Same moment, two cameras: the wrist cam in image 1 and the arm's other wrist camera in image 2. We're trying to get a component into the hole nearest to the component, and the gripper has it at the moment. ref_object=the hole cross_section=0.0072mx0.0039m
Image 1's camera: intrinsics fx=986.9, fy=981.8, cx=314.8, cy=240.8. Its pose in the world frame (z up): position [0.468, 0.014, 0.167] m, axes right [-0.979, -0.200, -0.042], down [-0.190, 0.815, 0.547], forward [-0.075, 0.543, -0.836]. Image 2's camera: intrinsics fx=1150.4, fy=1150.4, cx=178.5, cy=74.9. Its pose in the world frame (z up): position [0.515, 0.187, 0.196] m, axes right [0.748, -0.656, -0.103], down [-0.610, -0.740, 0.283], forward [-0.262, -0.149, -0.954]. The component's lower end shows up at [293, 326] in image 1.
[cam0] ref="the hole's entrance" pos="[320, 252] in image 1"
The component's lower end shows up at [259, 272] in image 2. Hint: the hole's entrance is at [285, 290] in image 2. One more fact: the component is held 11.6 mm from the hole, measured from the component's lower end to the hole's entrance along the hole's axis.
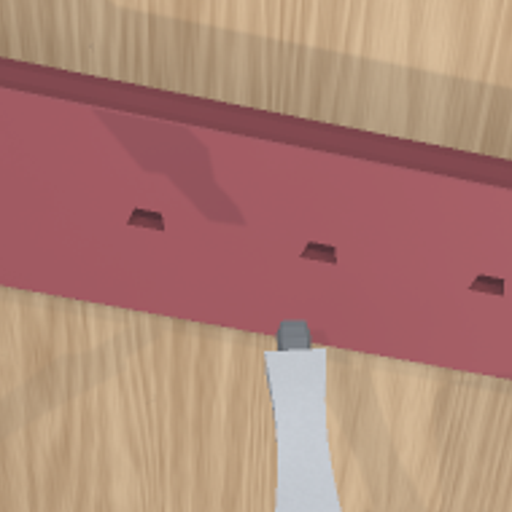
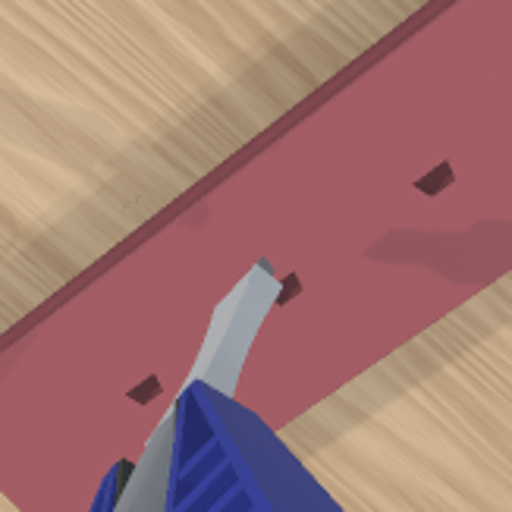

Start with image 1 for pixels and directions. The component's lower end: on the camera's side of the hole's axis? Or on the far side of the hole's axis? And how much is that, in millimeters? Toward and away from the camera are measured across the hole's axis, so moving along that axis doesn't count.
9.0 mm to the far side
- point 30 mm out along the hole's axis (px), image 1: [313, 354]
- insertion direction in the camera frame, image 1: [0.04, -0.55, 0.84]

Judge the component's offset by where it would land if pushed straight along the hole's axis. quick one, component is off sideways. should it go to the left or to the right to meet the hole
to the right

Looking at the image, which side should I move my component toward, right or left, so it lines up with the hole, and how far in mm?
Right, 3.9 mm
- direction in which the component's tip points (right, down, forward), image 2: [0.27, -0.29, 0.92]

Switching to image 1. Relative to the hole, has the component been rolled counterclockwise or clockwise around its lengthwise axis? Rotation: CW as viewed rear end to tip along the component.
counterclockwise

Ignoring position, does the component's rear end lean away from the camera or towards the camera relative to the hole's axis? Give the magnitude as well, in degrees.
7 degrees away
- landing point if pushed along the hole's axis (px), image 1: [296, 289]
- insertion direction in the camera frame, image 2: [0.10, -0.28, 0.95]

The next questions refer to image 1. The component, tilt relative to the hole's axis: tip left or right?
left
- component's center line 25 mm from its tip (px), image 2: [224, 350]
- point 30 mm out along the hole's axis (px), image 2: [282, 382]
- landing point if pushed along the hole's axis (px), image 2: [262, 243]
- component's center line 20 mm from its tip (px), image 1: [299, 410]

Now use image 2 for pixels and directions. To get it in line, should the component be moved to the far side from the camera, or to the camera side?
To the far side from the camera, 8.7 mm.

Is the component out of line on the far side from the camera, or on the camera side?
On the camera side, 8.7 mm.

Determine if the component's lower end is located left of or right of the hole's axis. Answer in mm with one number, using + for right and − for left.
-4.5

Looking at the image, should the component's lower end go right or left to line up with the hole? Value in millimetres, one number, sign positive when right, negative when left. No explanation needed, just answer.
4.5

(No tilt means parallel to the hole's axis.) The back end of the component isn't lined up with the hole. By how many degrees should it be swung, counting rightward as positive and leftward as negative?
+10°
